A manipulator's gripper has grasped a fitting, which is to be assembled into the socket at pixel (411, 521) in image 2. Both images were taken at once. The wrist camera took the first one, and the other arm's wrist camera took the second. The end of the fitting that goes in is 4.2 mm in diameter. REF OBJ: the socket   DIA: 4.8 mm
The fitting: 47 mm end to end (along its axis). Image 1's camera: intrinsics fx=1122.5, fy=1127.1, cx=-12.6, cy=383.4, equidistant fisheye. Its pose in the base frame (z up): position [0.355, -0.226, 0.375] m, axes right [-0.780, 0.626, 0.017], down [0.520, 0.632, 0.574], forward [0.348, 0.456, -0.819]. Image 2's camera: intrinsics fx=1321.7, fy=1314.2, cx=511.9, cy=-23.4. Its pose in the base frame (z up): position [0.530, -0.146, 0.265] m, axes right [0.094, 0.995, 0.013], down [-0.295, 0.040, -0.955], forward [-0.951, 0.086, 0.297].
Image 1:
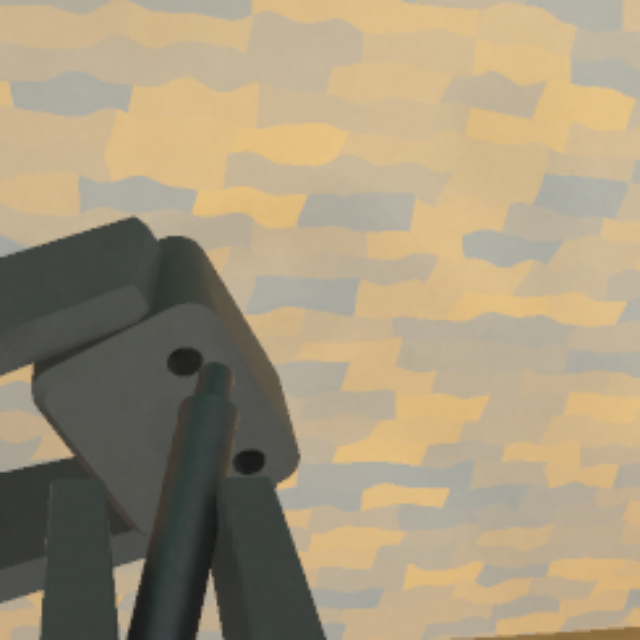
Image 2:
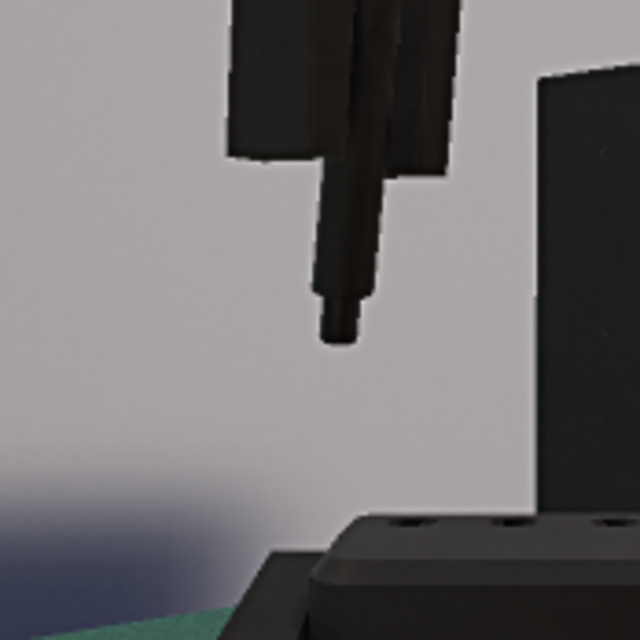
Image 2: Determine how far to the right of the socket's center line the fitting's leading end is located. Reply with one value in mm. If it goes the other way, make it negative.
-8

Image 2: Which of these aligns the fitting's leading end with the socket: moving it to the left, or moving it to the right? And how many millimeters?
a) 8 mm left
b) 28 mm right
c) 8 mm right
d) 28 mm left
c

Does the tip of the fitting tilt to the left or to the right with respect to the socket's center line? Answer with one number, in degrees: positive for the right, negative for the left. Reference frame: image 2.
-4

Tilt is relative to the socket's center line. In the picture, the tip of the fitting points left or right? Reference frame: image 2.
left

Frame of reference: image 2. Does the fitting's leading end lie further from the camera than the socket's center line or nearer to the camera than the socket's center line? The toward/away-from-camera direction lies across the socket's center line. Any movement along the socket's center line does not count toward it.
Further

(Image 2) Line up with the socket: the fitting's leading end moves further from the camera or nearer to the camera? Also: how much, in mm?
8 mm nearer

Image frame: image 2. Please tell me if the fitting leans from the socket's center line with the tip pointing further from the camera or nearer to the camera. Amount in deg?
21° further

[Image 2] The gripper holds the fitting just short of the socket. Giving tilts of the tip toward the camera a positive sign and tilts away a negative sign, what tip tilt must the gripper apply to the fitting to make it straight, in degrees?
+21°

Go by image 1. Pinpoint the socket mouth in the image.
x=184, y=363

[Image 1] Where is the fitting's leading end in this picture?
x=216, y=373

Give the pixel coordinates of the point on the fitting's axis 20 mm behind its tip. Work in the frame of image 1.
x=187, y=518

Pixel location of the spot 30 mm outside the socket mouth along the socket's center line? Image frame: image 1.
x=209, y=516

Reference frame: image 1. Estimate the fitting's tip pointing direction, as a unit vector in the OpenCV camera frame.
[0.27, -0.77, 0.58]

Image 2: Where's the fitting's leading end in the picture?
x=338, y=338

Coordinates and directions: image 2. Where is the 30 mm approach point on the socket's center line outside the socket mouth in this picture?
x=416, y=223

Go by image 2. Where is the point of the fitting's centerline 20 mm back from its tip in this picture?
x=354, y=162

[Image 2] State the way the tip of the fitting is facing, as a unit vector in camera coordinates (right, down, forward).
[-0.10, 0.99, 0.12]

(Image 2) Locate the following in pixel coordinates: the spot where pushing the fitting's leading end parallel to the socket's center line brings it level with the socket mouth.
x=332, y=511

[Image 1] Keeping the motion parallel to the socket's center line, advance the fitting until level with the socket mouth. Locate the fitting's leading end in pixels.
x=199, y=292

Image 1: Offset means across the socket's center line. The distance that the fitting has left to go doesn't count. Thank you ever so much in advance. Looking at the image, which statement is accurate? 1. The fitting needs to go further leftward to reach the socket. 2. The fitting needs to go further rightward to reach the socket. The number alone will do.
1

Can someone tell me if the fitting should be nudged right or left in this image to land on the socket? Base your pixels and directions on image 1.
It should be nudged left.

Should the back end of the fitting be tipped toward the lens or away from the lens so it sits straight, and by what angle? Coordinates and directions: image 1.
Toward the lens, 13°

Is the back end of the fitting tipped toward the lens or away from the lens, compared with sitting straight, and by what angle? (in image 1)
Away from the lens, 13°
